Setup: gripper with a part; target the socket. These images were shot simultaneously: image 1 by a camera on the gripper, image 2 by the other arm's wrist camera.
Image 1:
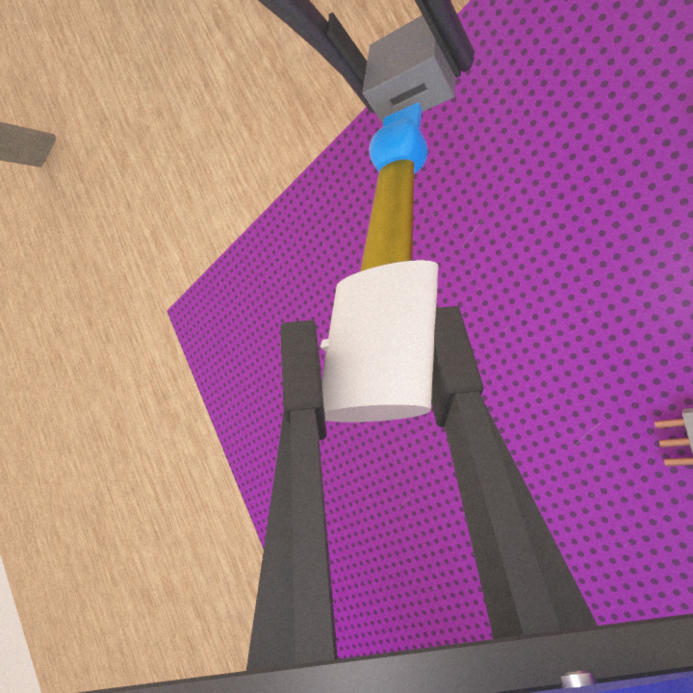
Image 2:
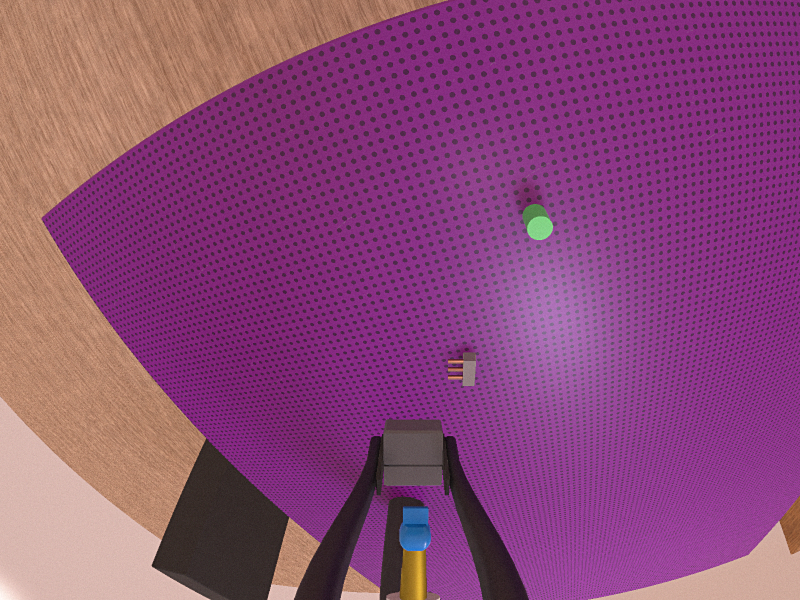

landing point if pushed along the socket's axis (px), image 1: (405, 82)
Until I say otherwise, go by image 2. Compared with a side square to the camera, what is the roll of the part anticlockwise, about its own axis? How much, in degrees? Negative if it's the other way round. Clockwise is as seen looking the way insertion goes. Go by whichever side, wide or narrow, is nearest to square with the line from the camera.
-2
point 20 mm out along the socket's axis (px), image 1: (403, 145)
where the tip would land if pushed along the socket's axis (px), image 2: (416, 482)
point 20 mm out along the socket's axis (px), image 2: (412, 517)
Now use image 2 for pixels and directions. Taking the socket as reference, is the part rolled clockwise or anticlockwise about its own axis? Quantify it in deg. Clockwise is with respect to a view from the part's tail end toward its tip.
clockwise, 1 degree
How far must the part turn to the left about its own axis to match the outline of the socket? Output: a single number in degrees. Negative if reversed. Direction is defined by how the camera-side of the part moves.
+1
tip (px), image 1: (402, 112)
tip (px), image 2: (415, 507)
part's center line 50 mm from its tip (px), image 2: (413, 591)
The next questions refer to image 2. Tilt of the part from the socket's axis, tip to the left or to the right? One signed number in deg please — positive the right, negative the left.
+1
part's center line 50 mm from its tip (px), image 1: (386, 264)
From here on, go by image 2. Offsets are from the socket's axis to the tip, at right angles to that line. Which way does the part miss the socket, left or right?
right
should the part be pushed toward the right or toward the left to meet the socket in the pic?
toward the left
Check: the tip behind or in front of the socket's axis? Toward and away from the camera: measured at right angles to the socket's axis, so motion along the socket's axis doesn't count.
in front
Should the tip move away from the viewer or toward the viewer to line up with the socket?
away
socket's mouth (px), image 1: (408, 96)
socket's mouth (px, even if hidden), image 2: (412, 477)
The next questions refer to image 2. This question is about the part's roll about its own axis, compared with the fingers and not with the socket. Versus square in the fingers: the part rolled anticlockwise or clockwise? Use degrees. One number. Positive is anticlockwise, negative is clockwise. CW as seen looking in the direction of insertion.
+32
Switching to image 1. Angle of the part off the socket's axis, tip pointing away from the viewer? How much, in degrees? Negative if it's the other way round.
0
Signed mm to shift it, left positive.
-1 mm
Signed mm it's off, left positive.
1 mm
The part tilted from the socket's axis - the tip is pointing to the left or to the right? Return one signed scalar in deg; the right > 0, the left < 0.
+1
